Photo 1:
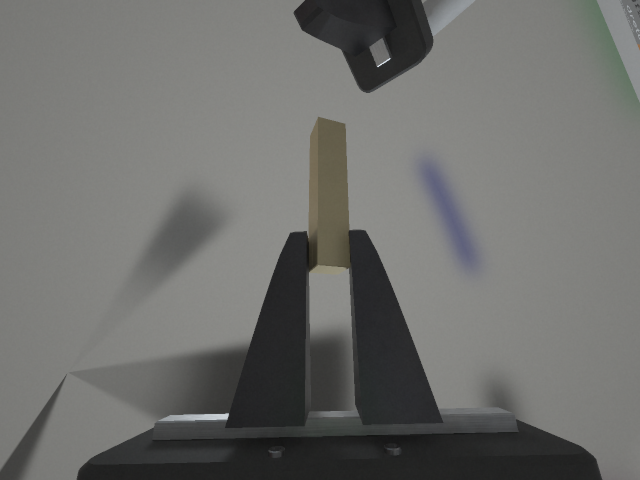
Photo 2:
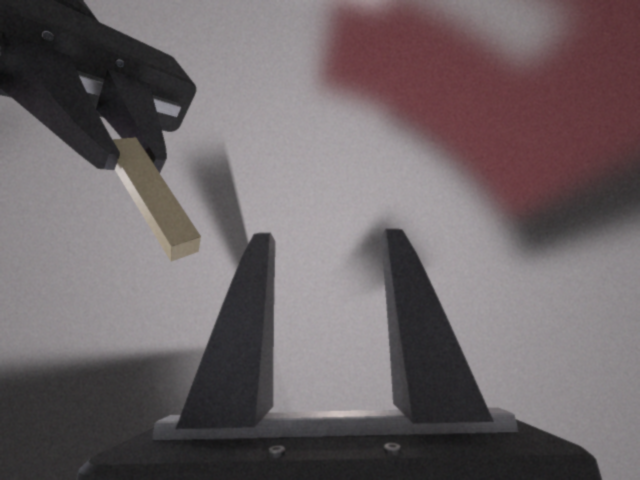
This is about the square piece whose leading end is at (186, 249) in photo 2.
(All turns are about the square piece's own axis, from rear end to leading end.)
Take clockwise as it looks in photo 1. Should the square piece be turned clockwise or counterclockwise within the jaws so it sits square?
counterclockwise
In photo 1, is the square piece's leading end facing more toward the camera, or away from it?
away
